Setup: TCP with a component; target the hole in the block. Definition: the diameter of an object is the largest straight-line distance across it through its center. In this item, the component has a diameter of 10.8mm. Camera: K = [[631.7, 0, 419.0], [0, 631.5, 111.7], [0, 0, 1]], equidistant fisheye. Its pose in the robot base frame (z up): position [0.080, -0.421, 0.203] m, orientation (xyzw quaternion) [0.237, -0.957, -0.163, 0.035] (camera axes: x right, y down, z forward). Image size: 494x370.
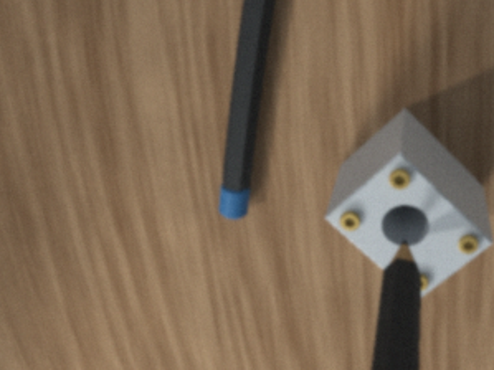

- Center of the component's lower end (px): (405,241)
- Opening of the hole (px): (405,226)
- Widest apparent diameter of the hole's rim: 48 px
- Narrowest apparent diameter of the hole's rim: 41 px
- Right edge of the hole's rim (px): (429,227)
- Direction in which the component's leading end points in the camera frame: [0.02, -0.32, 0.95]
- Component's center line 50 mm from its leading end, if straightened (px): (398,351)
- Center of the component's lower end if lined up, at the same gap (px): (405,229)
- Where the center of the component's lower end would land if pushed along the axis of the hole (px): (405,237)

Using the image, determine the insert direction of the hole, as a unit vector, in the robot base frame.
[0.00, 0.00, -1.00]

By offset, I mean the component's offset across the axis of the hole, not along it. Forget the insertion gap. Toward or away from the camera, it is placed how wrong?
Too far away from the camera

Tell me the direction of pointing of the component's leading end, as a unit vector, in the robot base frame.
[-0.01, 0.00, -1.00]

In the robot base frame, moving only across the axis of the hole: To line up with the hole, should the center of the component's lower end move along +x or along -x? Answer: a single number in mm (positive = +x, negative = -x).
1.9

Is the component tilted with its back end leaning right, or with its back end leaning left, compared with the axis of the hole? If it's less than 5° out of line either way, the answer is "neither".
neither

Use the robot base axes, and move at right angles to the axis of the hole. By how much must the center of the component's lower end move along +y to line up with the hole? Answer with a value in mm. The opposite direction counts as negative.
-3.7

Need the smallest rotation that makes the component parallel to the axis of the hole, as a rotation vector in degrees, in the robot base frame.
[0, -1, 0]
